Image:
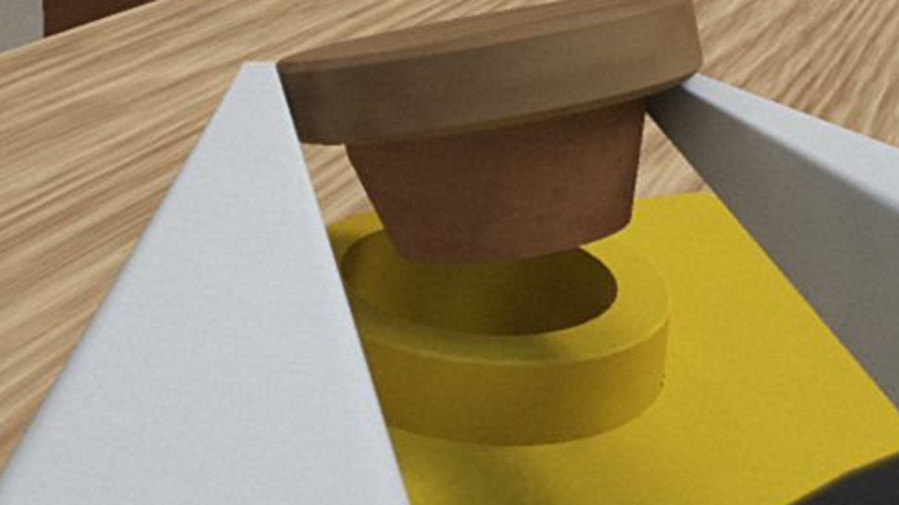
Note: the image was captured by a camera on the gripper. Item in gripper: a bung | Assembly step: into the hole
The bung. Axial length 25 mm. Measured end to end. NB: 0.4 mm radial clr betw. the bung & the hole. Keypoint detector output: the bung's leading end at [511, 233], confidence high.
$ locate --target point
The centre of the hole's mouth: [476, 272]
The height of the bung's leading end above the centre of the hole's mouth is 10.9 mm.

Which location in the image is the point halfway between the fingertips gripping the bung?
[452, 76]

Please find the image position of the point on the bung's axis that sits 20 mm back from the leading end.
[480, 63]

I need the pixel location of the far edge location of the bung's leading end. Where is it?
[516, 210]

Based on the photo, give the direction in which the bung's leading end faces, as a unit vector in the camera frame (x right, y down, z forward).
[0.19, 0.98, 0.05]

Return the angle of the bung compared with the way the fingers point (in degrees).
103°

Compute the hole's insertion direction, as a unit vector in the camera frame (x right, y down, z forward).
[0.00, 0.96, 0.28]

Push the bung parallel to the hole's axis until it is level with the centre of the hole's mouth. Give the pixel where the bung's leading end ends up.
[504, 318]

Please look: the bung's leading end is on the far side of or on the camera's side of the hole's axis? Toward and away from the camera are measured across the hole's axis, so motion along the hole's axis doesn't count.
Camera's side

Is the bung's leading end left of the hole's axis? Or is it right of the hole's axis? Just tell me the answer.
Right

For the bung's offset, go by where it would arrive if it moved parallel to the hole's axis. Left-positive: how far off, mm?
-3.8 mm

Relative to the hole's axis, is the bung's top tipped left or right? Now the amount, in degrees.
Left, 14°

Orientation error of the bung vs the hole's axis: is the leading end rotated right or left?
Right

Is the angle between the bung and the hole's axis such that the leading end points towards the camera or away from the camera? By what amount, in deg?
Towards, 10°

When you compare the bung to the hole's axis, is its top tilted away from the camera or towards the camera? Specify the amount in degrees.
Away, 10°

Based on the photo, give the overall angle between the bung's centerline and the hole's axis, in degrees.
17°

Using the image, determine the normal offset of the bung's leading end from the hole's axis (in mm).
13.0 mm
